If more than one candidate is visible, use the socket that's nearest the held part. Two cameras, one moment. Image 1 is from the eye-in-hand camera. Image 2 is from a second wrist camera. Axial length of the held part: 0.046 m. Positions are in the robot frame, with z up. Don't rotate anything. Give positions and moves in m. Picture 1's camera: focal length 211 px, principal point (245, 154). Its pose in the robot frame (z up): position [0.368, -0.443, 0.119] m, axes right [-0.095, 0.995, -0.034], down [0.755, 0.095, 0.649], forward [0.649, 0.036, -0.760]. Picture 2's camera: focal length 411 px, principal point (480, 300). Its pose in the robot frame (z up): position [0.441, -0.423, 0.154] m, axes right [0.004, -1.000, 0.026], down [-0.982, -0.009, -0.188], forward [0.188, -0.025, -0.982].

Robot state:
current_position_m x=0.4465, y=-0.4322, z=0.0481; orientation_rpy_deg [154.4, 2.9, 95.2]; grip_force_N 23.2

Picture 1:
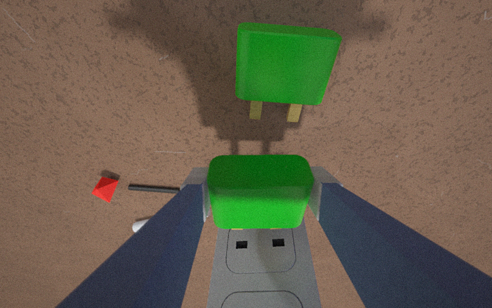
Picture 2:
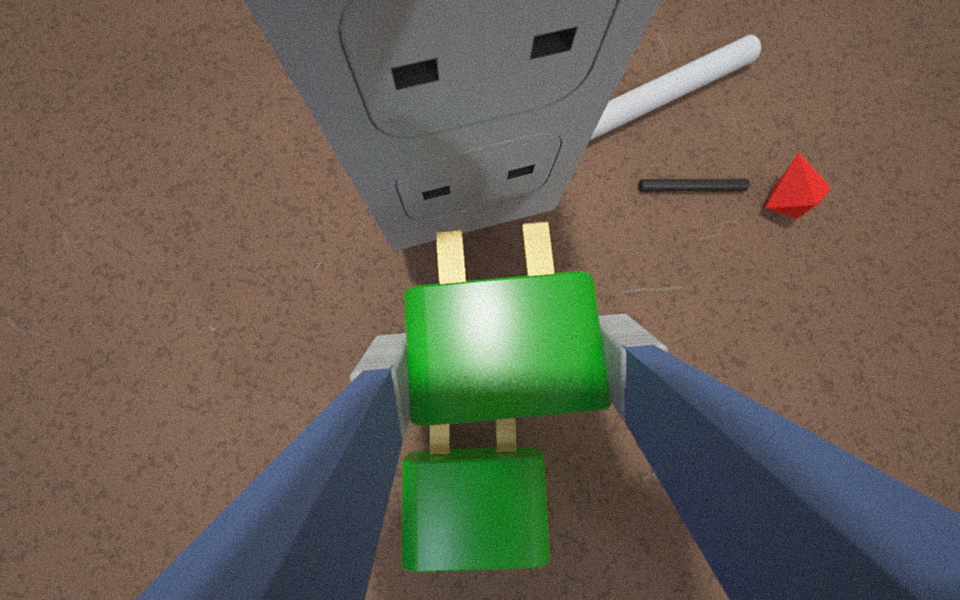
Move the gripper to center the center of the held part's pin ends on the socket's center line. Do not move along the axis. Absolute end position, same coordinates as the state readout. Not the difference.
x=0.4464, y=-0.4318, z=0.0528
